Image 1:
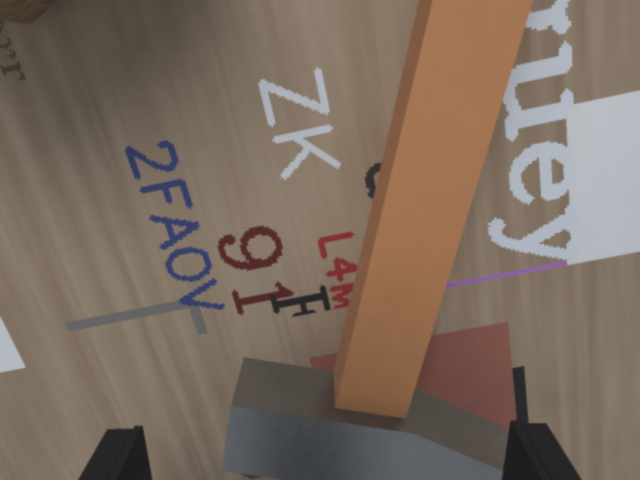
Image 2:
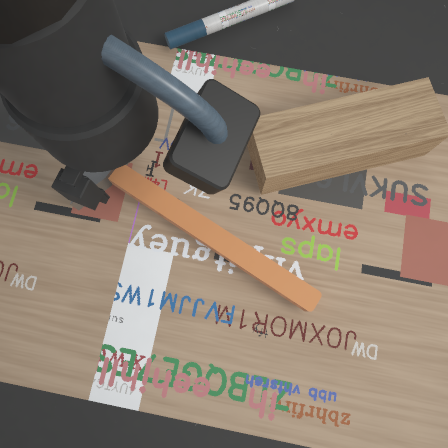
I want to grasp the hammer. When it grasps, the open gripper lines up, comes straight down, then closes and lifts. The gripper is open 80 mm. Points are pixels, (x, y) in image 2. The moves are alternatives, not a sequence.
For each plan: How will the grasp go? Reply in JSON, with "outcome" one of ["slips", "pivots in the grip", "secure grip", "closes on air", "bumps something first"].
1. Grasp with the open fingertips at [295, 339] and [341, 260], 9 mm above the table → {"outcome": "pivots in the grip"}
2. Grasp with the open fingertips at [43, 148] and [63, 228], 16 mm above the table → {"outcome": "closes on air"}
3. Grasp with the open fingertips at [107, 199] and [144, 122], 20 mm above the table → {"outcome": "slips"}
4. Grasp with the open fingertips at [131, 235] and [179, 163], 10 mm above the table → {"outcome": "secure grip"}
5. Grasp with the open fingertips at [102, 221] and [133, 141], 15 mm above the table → {"outcome": "bumps something first"}
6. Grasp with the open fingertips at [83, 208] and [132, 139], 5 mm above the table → {"outcome": "bumps something first"}
